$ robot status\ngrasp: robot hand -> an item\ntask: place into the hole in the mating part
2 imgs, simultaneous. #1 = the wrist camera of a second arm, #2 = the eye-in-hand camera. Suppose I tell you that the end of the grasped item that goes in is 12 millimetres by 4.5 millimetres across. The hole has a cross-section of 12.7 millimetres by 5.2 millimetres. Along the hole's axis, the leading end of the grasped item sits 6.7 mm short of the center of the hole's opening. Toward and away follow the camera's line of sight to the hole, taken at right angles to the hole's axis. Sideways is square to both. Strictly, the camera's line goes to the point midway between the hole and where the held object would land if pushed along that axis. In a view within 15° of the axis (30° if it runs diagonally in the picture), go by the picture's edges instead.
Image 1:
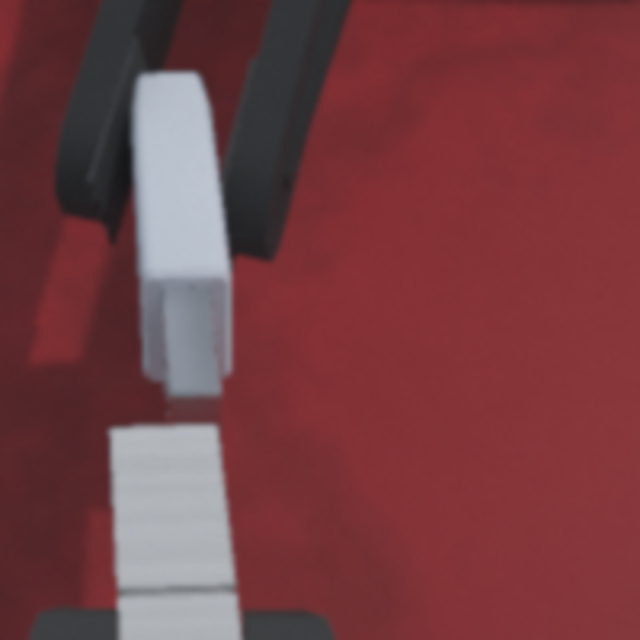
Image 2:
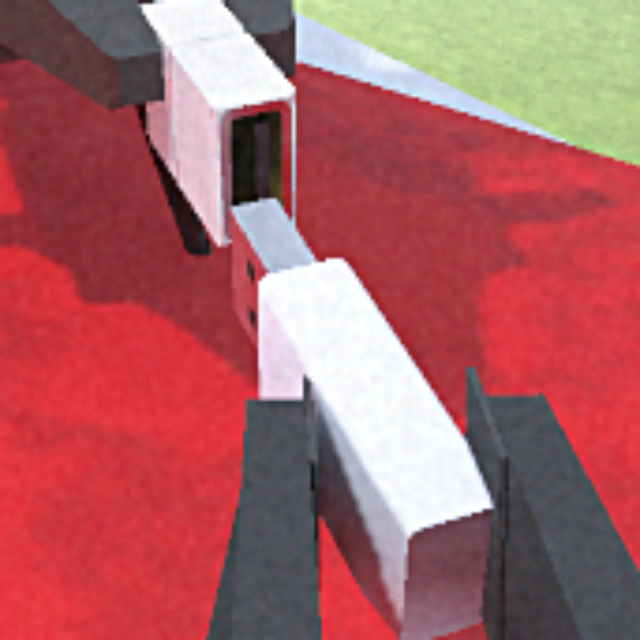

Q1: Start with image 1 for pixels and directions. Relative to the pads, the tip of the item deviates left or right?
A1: right
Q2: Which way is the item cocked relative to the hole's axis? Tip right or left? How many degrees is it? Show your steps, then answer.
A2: Tip at [196, 440]
30 mm back along its center line: [175, 194]
If it were straight, that would be at [170, 184]
The difference has a component of 4.0 px right
At about 9.58 px/mm, that's 4.0 / 9.58 = 0.4 mm
Its tail end leans asin(0.4 / 30) = 1° that way, so its tip points left
=> 1 degree left
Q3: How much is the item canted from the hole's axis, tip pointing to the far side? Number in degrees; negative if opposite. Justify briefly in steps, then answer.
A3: Tip at [196, 440]
30 mm back along its center line: [175, 194]
If it were straight, that would be at [170, 184]
The difference has a component of 9.7 px to the far side
At about 6.75 px/mm, that's 9.7 / 6.75 = 1.4 mm
Its tail end leans asin(1.4 / 30) = 3° that way, so its tip points to the near side
=> -3
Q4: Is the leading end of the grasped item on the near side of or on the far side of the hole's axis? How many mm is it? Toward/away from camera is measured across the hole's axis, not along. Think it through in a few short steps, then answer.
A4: Image 1: tip at [196, 440], hole at [165, 483]
Image 2: tip at [253, 253], hole at [257, 172]
Let g be the gap along the axis, d the offset away from image 1's camera, and s the offset to the right in image 1
s ≈ 2.9 mm
In image 1 it looks 3.3 mm out along the axis: 0.84 g - 0.54 d + 0.01 s = 3.3
In image 2 it looks 5.9 mm out along the axis: 0.6 g + 0.69 d - 0.41 s = 5.9
Solving: g = 6.7 mm, d = 4.4 mm
=> 4.4 mm to the far side
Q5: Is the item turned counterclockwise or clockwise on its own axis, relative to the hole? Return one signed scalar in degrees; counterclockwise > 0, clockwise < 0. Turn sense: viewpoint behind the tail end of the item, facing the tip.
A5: 0
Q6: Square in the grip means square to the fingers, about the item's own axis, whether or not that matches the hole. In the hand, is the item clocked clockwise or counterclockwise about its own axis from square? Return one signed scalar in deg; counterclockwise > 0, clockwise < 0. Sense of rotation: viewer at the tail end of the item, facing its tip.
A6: 0
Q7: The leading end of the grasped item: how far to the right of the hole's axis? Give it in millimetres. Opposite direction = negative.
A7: 2.9
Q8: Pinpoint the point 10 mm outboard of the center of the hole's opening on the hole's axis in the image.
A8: [157, 378]
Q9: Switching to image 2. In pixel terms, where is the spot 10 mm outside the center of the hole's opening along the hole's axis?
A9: [296, 225]
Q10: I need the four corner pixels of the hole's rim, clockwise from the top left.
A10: [228, 119], [281, 108], [283, 221], [233, 233]
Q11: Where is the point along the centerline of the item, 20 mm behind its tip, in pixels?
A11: [334, 389]
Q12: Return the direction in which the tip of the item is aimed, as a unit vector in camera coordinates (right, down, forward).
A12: [-0.35, -0.60, 0.72]
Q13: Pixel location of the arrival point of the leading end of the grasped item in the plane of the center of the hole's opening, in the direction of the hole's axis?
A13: [229, 216]
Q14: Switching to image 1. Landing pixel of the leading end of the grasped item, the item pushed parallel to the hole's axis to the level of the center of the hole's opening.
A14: [203, 512]
